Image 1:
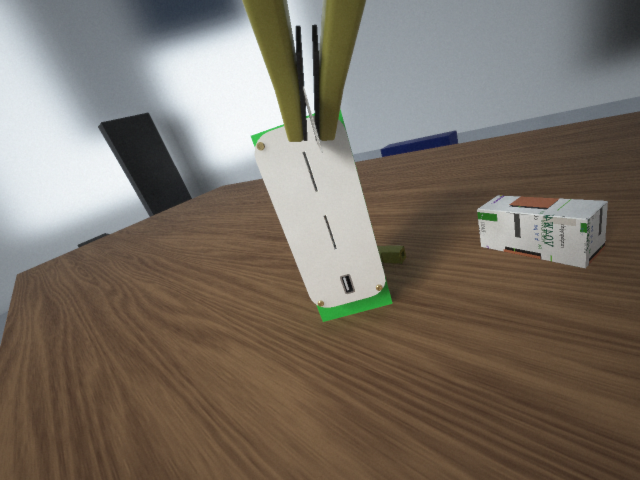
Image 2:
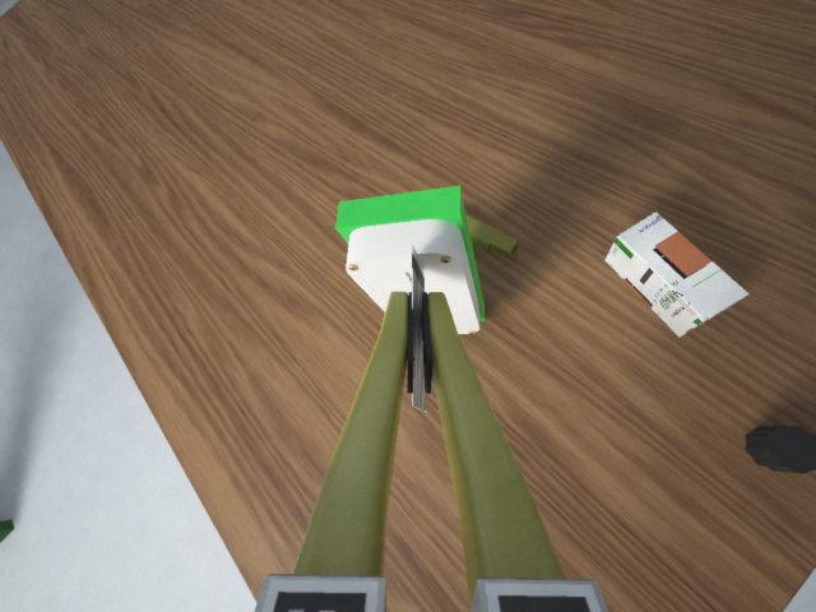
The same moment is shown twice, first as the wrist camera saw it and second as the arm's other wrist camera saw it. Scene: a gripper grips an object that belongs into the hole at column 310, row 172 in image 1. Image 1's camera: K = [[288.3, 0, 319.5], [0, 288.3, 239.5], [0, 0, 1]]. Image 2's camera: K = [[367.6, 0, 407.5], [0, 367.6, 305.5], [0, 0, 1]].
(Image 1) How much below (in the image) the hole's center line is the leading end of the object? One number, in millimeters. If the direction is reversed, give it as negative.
-26
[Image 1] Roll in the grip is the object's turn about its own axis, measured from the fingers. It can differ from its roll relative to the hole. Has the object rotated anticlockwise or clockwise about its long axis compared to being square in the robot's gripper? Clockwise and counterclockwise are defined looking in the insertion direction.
anticlockwise
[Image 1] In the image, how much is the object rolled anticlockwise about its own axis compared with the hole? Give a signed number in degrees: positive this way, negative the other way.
-1
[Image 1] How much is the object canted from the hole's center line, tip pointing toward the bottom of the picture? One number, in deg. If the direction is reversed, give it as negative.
1
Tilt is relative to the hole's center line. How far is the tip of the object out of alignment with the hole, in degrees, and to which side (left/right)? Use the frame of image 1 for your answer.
2 degrees, left
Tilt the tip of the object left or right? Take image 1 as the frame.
Right
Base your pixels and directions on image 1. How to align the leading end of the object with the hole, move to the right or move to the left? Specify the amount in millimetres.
left, 1 mm
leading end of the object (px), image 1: [311, 122]
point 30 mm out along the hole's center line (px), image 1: [309, 183]
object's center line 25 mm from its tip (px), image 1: [312, 122]
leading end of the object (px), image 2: [418, 257]
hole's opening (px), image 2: [413, 282]
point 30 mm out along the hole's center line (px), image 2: [410, 345]
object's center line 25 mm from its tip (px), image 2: [418, 317]
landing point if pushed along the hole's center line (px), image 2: [418, 257]
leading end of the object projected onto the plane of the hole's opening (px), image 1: [311, 122]
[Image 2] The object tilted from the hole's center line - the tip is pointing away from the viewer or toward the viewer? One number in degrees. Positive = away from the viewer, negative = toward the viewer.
0
